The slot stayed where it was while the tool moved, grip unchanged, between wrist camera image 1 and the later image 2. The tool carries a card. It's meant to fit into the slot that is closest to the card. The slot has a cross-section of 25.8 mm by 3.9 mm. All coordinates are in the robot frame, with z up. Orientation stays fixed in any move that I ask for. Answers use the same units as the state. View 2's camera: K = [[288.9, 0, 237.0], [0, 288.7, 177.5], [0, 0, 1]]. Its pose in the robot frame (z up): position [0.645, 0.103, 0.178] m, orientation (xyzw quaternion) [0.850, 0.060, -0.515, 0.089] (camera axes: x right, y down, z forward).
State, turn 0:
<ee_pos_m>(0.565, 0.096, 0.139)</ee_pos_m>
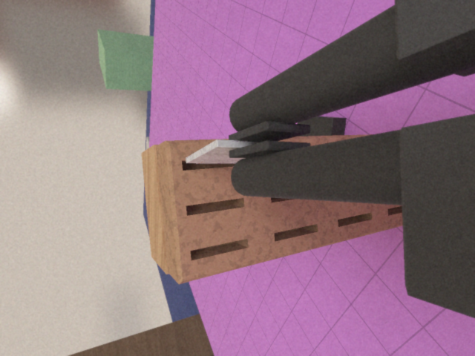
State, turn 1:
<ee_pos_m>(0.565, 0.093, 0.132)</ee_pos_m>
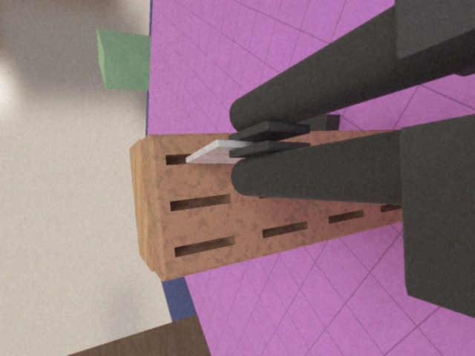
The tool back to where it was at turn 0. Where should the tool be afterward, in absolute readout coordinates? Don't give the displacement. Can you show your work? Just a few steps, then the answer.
Now at (0.565, 0.093, 0.132)
Move by (0.000, 0.003, 0.007)
x: 0.565 + 0.000 = 0.565
y: 0.093 + 0.003 = 0.096
z: 0.132 + 0.007 = 0.139
Answer: (0.565, 0.096, 0.139)

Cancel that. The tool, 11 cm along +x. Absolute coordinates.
(0.675, 0.093, 0.132)

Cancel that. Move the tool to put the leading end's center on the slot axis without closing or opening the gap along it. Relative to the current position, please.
(0.000, 0.002, 0.006)
